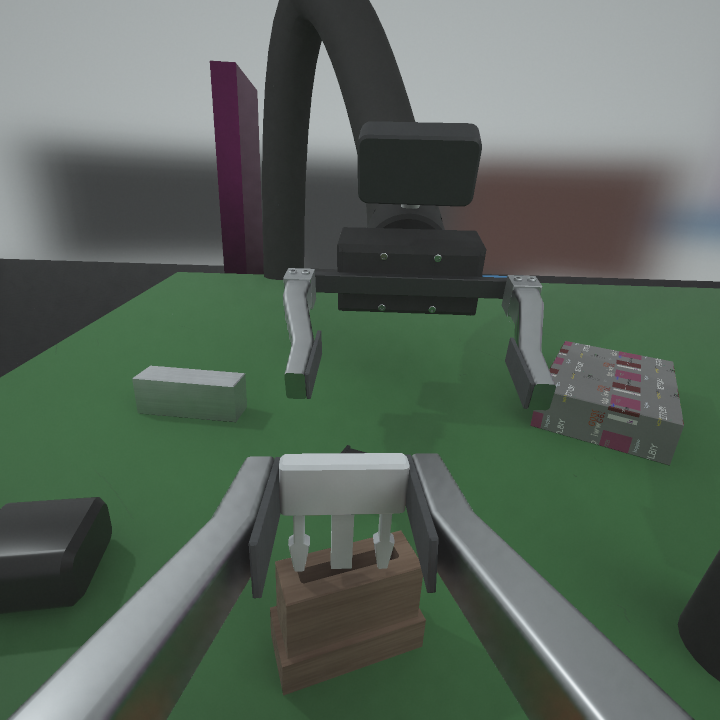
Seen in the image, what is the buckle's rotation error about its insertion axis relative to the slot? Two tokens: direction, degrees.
clockwise 16

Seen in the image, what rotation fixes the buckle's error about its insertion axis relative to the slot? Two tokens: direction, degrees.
anticlockwise 16

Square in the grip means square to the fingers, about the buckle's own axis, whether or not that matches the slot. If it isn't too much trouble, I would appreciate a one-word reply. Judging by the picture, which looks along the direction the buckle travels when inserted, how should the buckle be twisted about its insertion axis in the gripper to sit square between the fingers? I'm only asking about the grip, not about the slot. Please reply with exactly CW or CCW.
CW

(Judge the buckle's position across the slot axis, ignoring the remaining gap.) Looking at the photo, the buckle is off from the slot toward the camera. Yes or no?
Yes

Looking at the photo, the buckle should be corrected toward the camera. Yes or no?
No

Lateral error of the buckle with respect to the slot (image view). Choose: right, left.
Left

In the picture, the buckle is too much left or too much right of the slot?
Too much left
